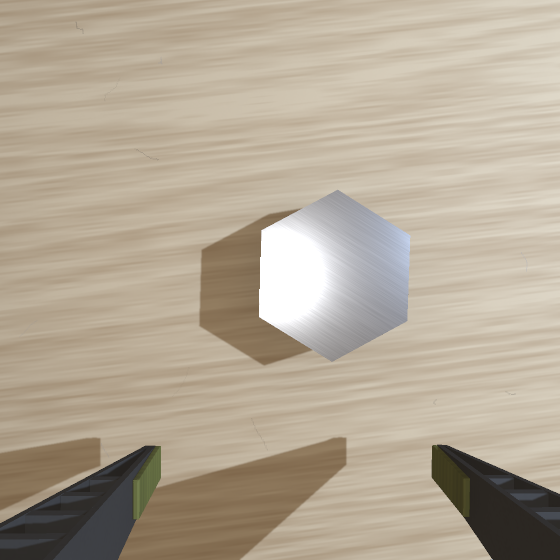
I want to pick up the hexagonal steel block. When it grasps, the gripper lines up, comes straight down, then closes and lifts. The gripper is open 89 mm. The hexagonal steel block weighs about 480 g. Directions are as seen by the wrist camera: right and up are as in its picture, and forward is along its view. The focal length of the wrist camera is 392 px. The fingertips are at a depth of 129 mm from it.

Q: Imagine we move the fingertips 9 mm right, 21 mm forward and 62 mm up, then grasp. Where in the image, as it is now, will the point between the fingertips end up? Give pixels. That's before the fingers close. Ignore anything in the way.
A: (319, 275)

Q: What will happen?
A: It's held firmly, and lifts cleanly.
